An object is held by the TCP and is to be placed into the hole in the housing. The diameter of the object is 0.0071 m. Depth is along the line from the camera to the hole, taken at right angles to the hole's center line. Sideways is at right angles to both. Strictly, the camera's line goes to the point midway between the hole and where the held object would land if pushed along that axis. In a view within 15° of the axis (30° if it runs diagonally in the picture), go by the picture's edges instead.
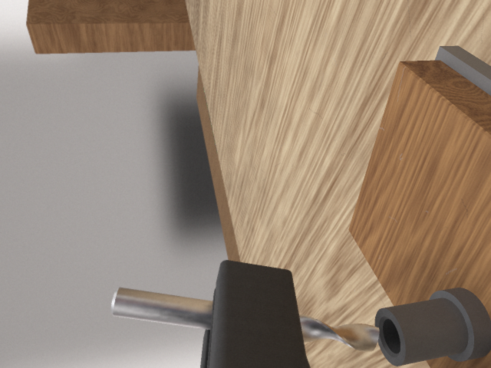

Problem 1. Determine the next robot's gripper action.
Swing the object's tail end 17 degrees down in the image, pivoting on its leading end. Move the object 1.8 mm closer to the camera. Then guide it straight in.
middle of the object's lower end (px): [375, 339]
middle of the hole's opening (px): [389, 336]
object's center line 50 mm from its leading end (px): [189, 312]
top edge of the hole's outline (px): [384, 319]
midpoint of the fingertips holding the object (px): [245, 308]
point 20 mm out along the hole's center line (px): [318, 350]
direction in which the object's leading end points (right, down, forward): [0.98, 0.18, 0.10]
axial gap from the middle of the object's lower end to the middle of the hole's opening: 3.2 mm
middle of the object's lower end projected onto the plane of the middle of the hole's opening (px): [386, 337]
